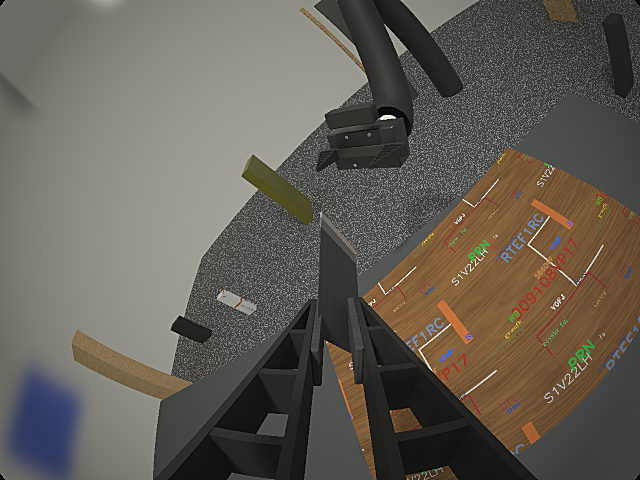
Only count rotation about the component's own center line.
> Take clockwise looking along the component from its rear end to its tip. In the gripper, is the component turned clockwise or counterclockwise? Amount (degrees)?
counterclockwise, 31.5°
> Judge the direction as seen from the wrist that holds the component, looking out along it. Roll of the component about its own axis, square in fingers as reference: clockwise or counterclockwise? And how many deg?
counterclockwise, 31.5°
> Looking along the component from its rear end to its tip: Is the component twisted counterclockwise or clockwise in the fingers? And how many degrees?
counterclockwise, 31.5°
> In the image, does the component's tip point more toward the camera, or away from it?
away
